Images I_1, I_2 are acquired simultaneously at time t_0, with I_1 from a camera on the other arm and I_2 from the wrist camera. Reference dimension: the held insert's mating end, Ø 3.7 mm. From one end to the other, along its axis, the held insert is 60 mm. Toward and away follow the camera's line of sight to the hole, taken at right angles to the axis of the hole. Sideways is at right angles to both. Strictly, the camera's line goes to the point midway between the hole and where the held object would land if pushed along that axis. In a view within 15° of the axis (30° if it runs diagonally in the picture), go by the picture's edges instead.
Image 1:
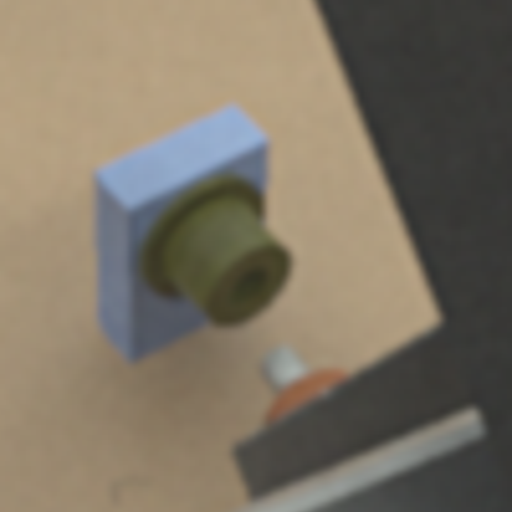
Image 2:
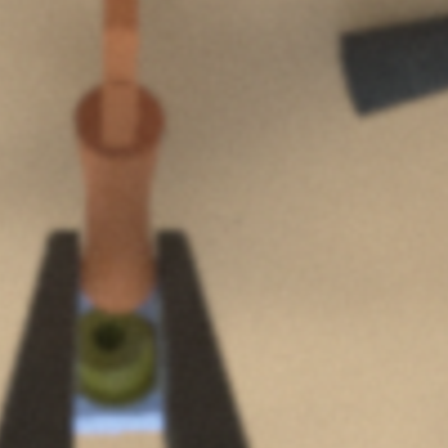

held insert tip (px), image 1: x=276, y=360
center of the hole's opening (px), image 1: x=249, y=286
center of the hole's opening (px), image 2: x=108, y=337
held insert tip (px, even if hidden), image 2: x=117, y=297
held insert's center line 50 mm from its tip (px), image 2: x=120, y=64
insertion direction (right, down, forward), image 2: [0.11, 0.56, 0.82]
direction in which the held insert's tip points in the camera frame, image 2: [-0.02, 0.57, 0.82]
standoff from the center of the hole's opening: 6.8 mm
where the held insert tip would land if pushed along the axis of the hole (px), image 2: x=124, y=320
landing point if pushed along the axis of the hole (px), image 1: x=232, y=311
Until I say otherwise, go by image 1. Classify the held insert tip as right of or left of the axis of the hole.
left
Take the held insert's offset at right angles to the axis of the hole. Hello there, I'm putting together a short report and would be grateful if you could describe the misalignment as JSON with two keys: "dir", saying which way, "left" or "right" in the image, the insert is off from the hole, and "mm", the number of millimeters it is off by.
{"dir": "left", "mm": 2.7}
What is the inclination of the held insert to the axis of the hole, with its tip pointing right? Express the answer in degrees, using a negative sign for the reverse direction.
7
